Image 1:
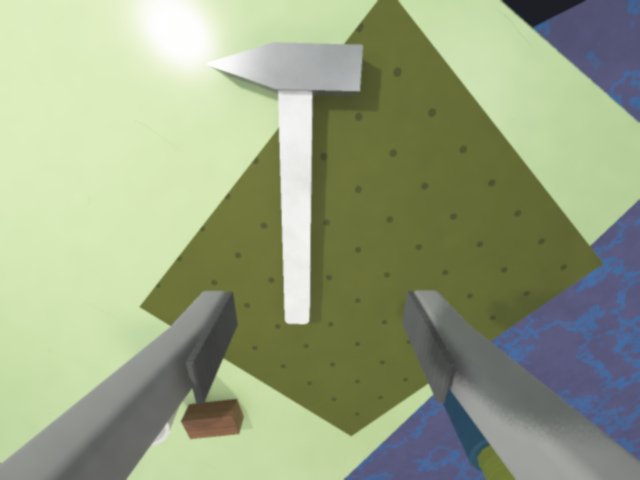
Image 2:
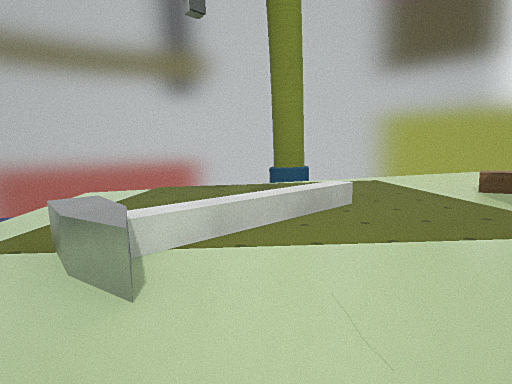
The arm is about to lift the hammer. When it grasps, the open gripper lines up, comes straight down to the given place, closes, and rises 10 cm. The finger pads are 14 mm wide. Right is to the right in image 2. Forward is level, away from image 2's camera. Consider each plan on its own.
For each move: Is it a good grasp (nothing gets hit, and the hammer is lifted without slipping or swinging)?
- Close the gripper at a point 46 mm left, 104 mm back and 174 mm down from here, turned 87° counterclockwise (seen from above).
No.
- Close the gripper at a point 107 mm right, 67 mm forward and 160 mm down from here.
No.
